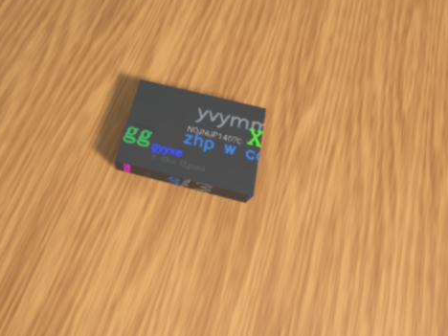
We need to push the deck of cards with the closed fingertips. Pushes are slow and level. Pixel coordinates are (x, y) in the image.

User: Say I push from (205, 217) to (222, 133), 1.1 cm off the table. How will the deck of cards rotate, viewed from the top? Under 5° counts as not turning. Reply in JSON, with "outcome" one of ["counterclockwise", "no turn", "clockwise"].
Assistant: {"outcome": "counterclockwise"}

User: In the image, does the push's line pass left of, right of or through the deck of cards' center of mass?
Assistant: Right of it

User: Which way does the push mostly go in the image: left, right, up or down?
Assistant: up
